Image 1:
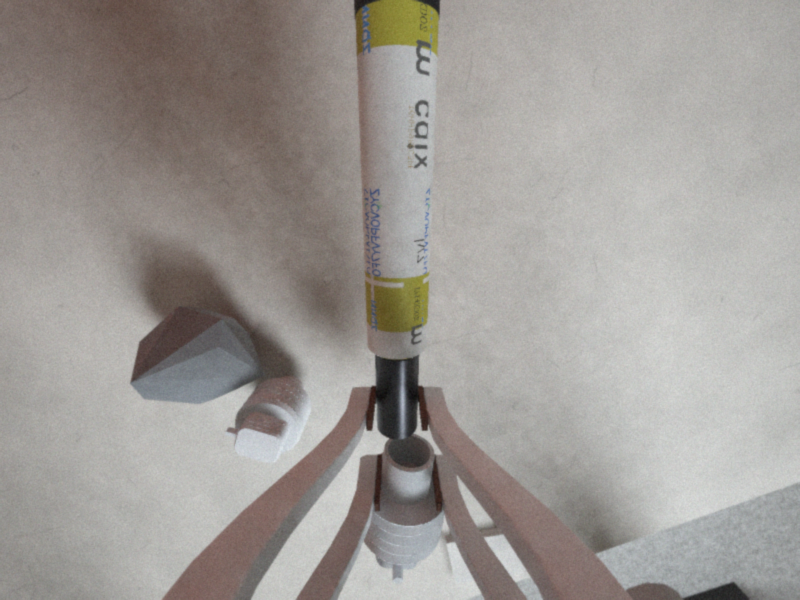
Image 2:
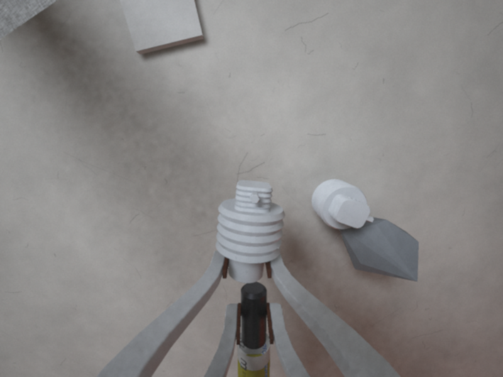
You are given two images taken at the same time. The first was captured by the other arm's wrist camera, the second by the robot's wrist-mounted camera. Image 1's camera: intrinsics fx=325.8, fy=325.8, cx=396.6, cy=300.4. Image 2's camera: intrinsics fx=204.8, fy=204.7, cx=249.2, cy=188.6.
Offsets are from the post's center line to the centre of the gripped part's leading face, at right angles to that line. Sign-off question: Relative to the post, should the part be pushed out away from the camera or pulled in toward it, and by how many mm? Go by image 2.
Out away from the camera, 1.0 mm

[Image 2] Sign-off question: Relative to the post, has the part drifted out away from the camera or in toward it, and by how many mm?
In toward the camera, 1.0 mm

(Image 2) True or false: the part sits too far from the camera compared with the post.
False

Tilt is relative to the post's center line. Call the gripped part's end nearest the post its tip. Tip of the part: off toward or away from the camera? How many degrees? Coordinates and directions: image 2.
Away, 1.6°

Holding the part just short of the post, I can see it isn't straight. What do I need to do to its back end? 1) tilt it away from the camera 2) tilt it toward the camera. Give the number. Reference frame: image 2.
1

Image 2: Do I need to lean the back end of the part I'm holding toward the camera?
No.

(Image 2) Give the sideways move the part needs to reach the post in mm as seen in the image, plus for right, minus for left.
+5.2 mm

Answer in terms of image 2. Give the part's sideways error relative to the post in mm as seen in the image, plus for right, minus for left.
-5.2 mm

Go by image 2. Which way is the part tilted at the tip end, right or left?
Left

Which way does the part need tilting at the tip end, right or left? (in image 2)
Right
